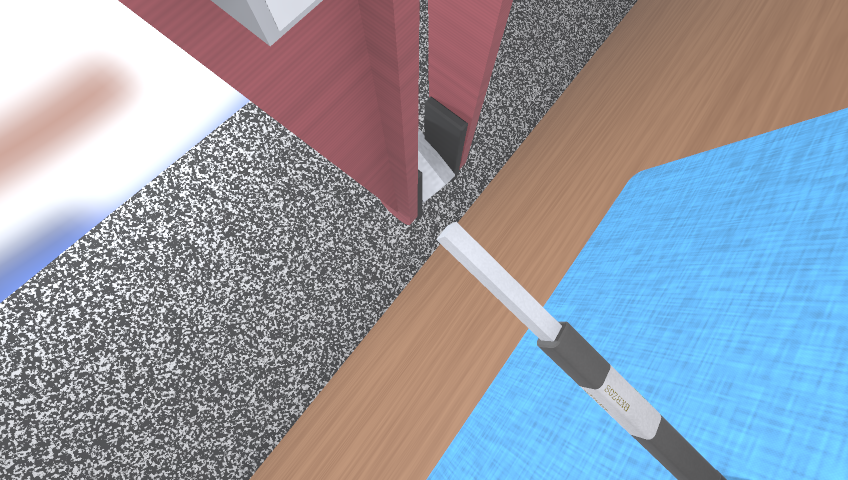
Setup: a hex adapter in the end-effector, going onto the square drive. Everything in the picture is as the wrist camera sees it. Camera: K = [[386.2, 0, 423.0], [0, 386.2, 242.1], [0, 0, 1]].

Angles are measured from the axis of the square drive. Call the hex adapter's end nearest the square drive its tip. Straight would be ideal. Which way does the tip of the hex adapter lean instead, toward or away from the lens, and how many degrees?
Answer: Toward the lens, 4°

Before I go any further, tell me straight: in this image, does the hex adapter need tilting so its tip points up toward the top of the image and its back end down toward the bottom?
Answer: Yes

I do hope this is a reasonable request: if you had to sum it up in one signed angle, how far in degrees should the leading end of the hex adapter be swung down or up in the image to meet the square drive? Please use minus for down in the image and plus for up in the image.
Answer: +7°

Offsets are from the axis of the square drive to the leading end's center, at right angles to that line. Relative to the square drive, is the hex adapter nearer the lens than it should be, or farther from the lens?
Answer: Nearer

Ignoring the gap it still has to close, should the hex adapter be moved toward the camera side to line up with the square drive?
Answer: No

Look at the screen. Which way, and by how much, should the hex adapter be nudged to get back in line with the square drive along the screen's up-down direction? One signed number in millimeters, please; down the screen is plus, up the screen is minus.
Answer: +6 mm
